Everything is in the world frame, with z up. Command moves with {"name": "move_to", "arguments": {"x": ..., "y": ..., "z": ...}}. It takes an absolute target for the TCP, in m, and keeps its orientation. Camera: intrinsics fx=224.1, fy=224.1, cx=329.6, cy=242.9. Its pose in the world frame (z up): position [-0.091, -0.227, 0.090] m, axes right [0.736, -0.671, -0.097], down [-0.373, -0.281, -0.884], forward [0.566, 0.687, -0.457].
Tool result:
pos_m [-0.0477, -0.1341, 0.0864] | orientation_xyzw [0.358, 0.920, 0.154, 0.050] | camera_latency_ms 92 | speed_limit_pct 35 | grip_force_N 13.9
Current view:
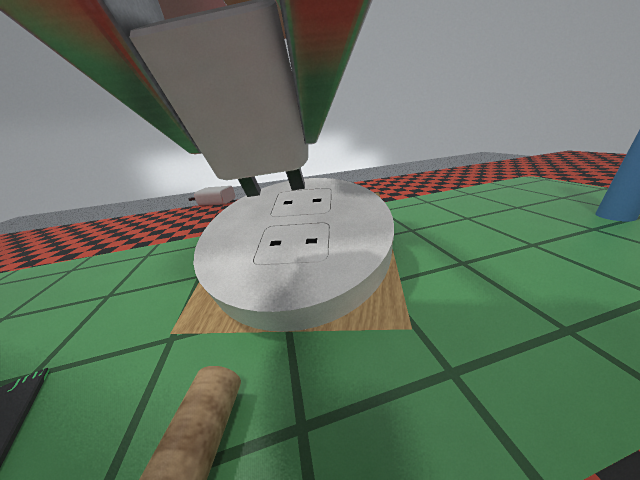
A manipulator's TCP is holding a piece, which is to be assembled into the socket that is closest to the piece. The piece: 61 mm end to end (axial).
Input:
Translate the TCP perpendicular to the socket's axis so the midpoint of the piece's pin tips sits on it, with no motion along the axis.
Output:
{"name": "move_to", "arguments": {"x": -0.0462, "y": -0.1325, "z": 0.0870}}
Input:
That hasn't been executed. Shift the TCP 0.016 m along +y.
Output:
{"name": "move_to", "arguments": {"x": -0.0477, "y": -0.1181, "z": 0.0864}}
